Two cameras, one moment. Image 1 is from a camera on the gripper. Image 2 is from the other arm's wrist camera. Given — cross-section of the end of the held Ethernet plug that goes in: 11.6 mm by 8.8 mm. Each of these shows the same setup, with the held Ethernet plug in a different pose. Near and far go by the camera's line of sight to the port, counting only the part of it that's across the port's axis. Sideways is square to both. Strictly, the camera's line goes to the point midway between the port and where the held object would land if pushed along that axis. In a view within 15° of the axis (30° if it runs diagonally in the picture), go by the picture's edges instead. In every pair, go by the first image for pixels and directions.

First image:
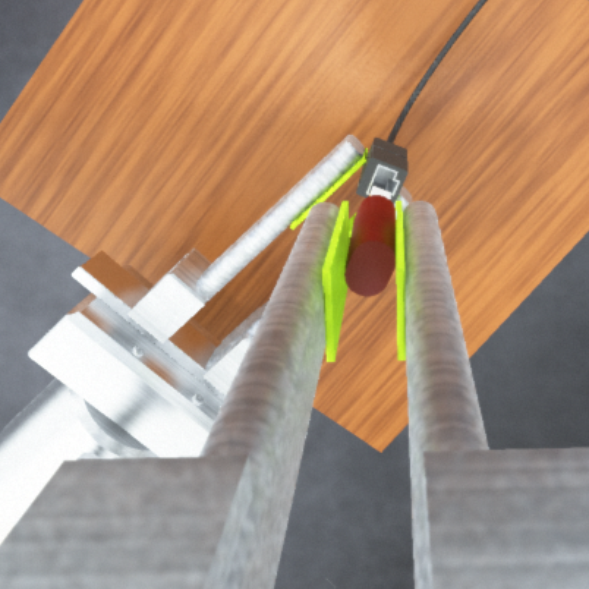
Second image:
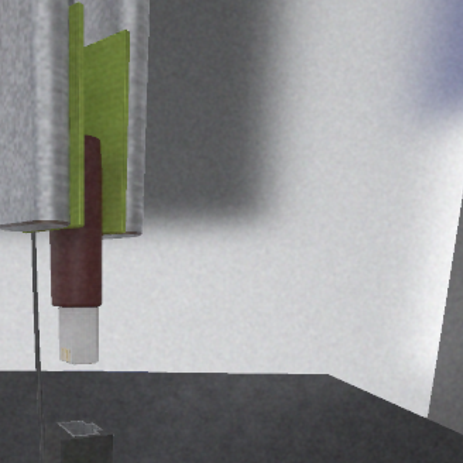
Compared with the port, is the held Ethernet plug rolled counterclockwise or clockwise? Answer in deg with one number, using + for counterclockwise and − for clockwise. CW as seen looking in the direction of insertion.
-1.6
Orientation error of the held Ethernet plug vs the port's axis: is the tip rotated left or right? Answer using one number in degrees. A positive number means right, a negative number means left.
-1.2
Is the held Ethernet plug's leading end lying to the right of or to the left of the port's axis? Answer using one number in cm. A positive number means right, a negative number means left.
-0.13
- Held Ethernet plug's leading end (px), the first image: [375, 203]

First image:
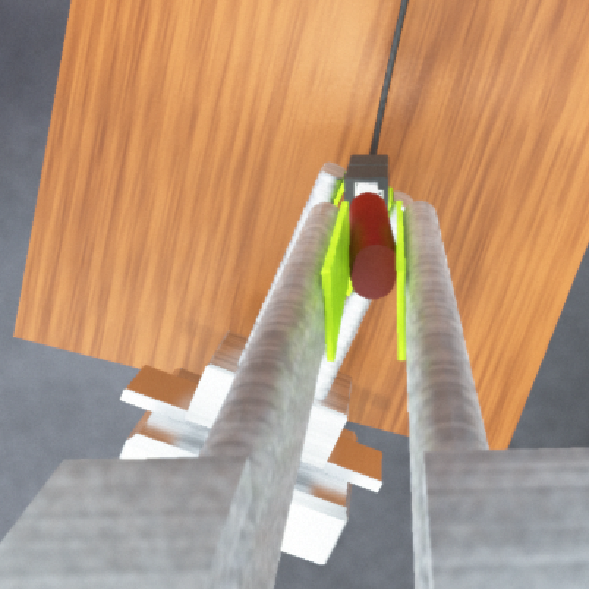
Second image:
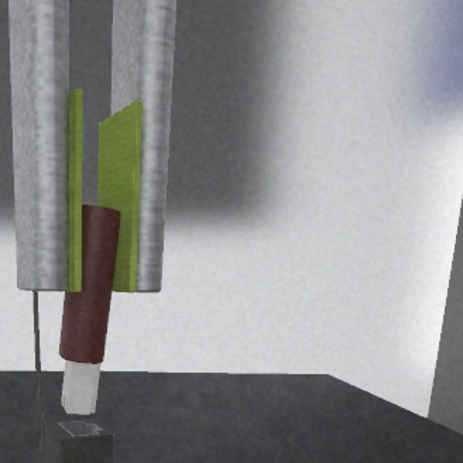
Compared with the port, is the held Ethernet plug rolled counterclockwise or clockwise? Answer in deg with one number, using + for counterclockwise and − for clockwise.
-11.9
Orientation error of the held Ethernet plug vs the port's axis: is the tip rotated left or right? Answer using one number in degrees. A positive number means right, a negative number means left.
-5.7
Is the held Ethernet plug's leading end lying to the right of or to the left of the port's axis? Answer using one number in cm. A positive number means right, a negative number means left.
-0.06
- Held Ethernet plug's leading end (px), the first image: [364, 199]

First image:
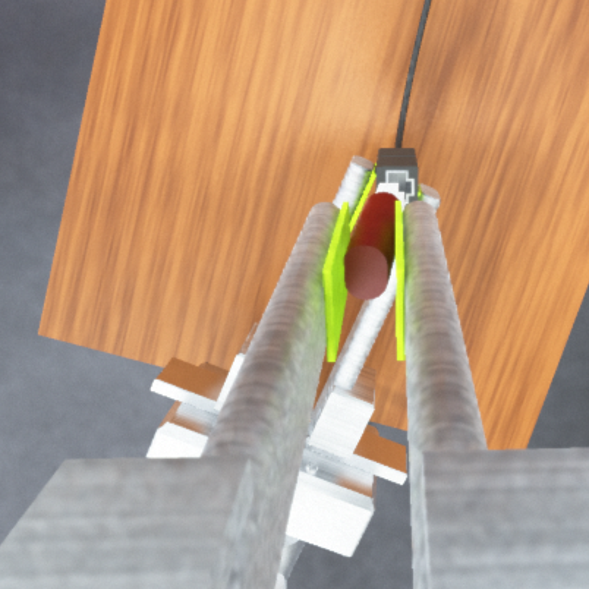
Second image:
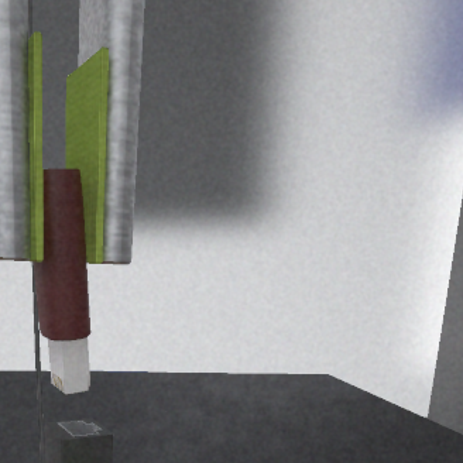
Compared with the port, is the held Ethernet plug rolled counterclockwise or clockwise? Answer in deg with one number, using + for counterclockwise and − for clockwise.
0.0
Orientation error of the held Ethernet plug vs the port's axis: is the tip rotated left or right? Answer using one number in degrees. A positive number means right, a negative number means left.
6.0
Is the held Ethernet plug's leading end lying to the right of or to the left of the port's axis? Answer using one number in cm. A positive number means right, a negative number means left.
-0.28
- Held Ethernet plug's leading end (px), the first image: [389, 198]

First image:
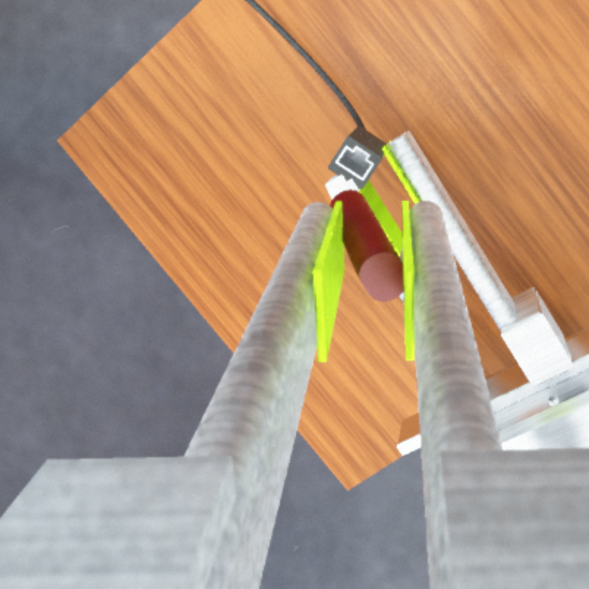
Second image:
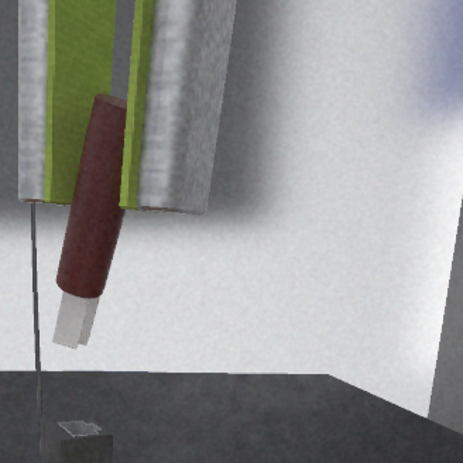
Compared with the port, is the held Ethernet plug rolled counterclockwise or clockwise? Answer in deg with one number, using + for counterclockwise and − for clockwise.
-29.4
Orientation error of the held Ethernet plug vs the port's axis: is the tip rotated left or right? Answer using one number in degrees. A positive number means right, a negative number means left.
-21.4
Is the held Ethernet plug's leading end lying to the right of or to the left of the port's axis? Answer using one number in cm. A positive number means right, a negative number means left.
-0.07
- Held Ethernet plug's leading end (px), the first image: [341, 191]

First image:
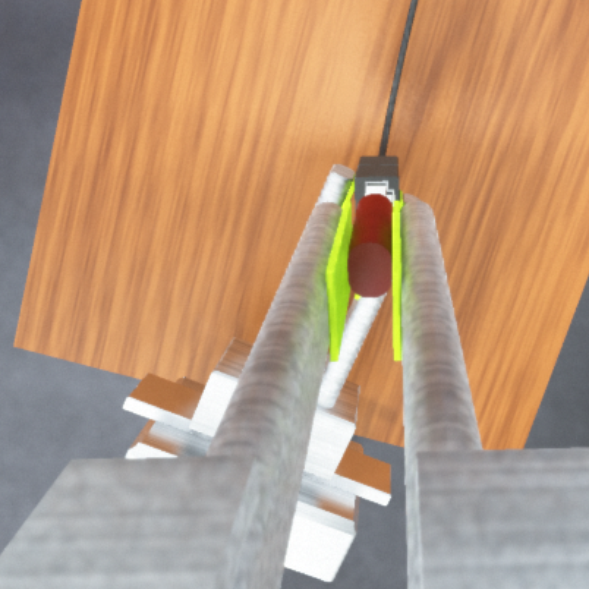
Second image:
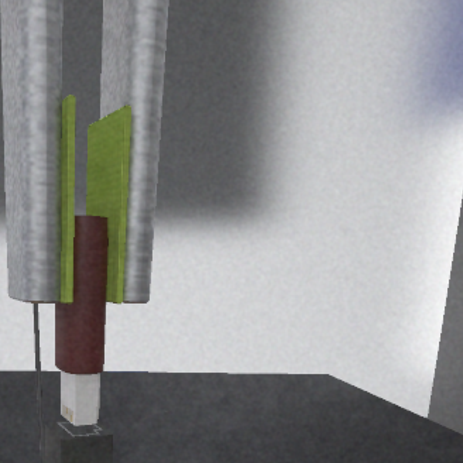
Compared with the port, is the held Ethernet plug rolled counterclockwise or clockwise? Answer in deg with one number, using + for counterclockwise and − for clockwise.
0.0
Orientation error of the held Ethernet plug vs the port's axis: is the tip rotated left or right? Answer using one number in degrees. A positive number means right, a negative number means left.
0.0
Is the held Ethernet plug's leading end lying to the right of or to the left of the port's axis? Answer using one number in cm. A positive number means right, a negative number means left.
0.00
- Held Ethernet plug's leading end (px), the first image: [376, 201]

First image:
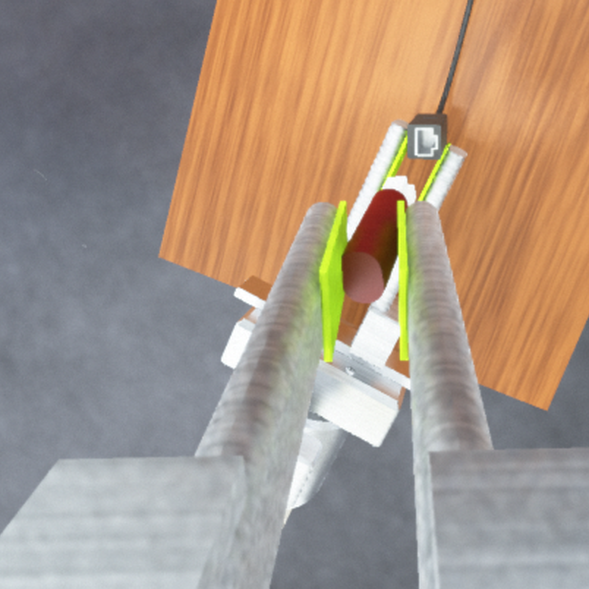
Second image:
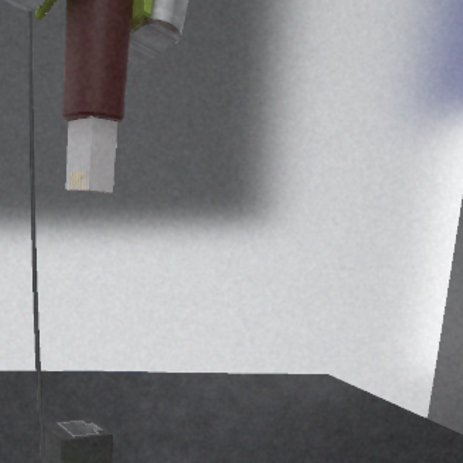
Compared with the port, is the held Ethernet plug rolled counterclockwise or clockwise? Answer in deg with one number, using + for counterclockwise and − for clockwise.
7.2
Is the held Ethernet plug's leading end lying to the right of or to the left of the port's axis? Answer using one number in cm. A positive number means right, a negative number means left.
0.19
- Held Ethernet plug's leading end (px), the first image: [399, 191]
